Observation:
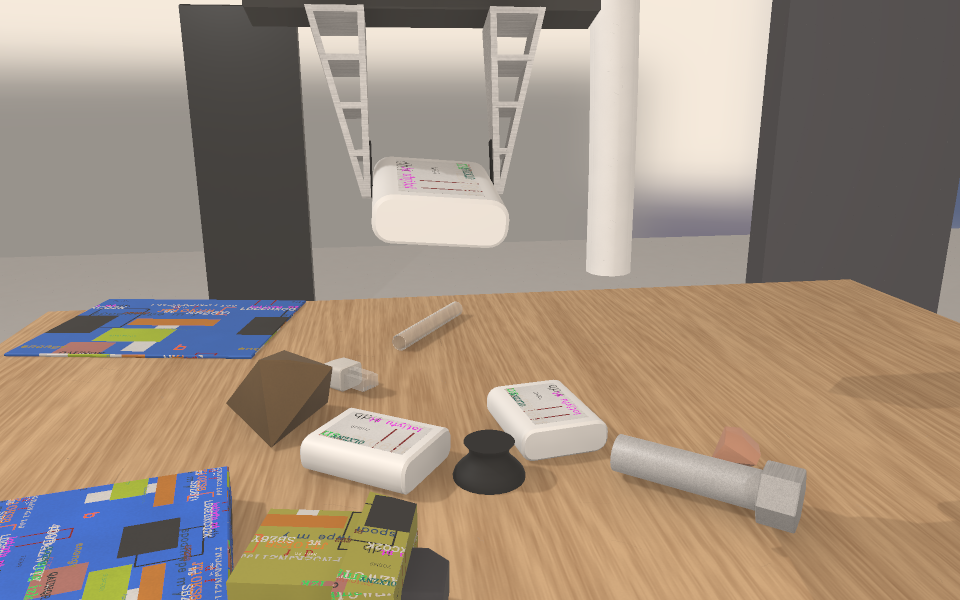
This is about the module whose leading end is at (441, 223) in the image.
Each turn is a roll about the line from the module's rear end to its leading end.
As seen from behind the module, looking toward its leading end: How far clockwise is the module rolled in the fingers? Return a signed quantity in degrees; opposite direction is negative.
-5
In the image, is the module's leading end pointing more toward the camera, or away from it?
toward
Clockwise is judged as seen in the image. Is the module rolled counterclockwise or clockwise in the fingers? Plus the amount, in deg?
clockwise, 5 degrees
